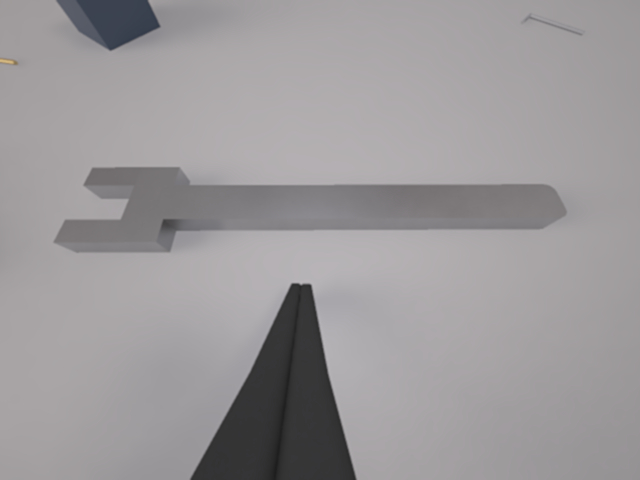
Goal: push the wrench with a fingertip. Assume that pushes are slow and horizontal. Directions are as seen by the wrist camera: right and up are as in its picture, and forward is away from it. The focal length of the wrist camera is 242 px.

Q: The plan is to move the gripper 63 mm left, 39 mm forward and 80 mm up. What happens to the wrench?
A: It slides, and turns clockwise by about 15° (seen from above).

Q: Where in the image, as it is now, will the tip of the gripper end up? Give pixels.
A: [214, 163]

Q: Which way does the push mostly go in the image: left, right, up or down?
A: up

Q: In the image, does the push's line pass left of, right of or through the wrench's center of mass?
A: Left of it

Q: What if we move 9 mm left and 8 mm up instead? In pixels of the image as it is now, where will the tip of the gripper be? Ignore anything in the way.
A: [284, 276]

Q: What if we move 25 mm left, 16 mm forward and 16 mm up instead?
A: [260, 260]

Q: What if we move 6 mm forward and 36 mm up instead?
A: [302, 224]
